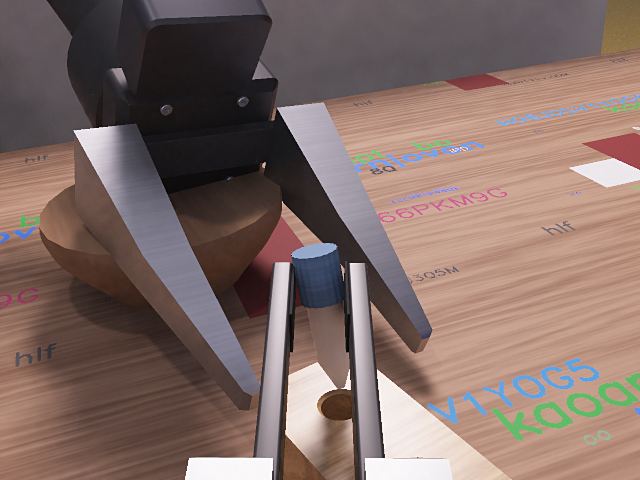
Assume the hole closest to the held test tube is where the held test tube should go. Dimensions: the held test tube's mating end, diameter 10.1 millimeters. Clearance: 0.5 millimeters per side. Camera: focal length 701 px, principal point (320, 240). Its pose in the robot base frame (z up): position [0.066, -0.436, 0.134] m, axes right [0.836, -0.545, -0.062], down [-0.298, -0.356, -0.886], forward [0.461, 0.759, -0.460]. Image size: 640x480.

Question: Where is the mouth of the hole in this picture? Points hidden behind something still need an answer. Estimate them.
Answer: (340, 404)

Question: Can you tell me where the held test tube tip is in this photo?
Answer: (340, 386)

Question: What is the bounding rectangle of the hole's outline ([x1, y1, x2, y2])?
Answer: [320, 391, 360, 417]

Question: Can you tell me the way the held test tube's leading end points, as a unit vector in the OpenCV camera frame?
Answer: [0.18, 0.95, 0.27]

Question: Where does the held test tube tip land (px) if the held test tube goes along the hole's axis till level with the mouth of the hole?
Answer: (341, 393)

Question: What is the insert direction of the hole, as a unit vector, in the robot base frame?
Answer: [0.00, 0.00, -1.00]

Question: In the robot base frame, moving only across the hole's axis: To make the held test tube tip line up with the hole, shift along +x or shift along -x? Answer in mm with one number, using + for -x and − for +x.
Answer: +2.8

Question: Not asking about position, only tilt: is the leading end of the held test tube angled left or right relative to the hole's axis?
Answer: Right

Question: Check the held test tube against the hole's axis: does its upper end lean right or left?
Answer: Left

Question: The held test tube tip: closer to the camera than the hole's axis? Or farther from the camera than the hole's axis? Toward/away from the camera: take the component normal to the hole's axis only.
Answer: Farther

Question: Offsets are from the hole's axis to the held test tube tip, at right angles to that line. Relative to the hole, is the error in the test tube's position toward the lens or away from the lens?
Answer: Away from the lens

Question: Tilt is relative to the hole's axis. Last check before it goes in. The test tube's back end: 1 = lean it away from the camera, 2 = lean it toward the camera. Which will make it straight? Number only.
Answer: 2

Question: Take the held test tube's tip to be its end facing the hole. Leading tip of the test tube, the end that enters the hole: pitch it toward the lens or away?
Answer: Away

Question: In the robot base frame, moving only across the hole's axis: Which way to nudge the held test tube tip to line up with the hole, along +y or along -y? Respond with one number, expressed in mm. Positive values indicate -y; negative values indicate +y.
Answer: +3.8

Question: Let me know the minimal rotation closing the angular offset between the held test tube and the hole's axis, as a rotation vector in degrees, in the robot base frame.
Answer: [13, 0, 0]
